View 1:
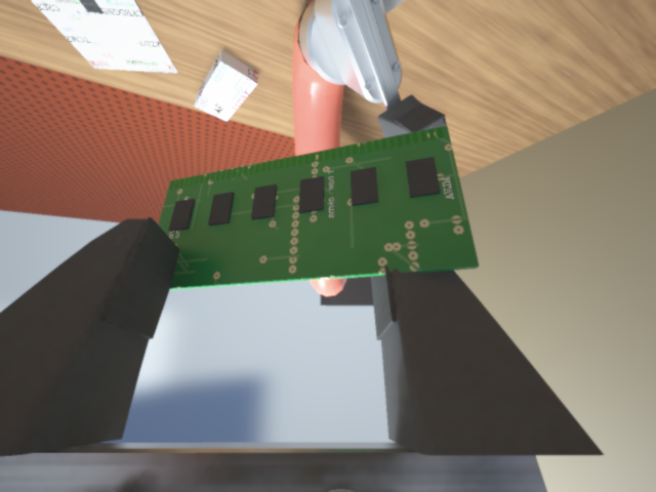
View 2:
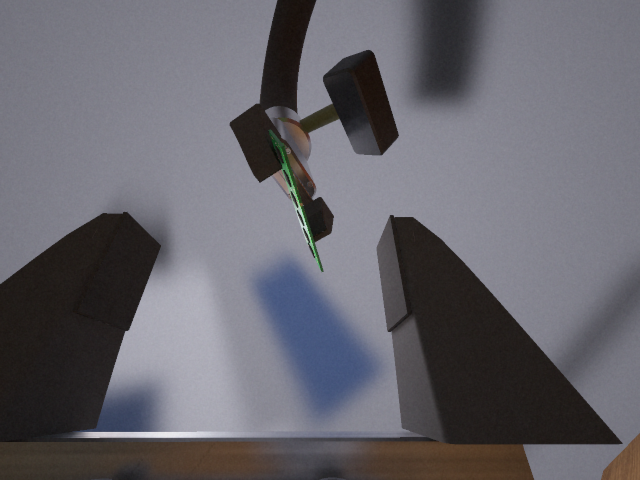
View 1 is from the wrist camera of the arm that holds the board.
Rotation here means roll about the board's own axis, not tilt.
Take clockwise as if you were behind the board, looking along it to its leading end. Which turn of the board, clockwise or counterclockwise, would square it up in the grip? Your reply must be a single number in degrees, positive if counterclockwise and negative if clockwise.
-17

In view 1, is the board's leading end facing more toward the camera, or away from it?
Away
